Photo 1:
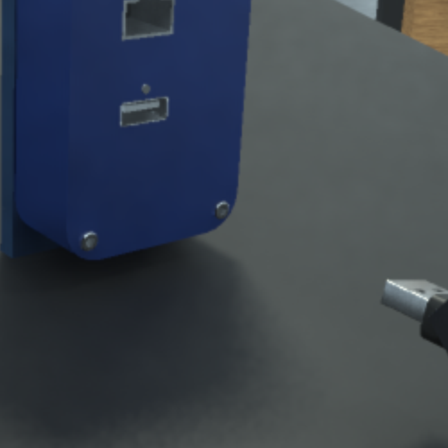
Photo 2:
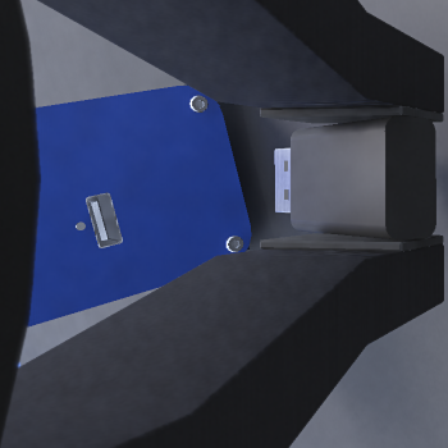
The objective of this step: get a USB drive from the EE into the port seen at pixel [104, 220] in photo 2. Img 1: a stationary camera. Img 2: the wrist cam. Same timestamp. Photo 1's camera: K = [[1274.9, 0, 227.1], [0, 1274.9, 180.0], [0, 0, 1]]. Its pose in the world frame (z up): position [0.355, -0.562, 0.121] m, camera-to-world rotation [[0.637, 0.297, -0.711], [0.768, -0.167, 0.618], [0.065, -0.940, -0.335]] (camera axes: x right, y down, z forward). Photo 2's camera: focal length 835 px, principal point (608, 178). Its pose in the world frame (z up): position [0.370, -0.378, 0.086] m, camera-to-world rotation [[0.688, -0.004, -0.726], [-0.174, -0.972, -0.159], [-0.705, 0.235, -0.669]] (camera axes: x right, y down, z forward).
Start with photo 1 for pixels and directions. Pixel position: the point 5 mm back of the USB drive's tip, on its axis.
(423, 300)
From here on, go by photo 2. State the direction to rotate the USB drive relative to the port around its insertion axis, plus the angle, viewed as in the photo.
counterclockwise, 13.6°
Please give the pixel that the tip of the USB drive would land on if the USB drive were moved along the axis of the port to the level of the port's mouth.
(166, 181)
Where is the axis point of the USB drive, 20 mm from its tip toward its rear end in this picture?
(331, 179)
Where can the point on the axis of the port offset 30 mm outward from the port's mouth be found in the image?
(138, 224)
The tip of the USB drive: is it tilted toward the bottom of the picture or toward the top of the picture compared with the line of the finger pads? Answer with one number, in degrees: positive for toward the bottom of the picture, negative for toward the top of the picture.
0.6
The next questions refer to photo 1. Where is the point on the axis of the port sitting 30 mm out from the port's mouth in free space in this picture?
(230, 149)
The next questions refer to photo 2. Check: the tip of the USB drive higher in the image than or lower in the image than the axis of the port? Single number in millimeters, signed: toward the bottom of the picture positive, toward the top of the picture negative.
-9.6
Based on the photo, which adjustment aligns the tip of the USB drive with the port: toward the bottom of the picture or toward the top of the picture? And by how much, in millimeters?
9.6 mm down
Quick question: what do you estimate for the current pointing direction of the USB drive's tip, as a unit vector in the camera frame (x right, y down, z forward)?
[-0.68, 0.01, 0.73]
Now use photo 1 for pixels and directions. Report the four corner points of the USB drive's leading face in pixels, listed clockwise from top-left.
(385, 280), (426, 280), (420, 302), (379, 303)
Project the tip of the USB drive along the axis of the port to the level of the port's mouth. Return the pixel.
(162, 173)
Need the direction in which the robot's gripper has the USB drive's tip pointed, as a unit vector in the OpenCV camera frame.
[-0.64, -0.29, 0.71]
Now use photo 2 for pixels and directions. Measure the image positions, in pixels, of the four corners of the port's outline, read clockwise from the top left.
(86, 198), (108, 193), (121, 241), (100, 247)
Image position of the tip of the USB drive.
(286, 180)
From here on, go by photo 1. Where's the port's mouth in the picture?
(144, 111)
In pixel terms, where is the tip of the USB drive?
(403, 291)
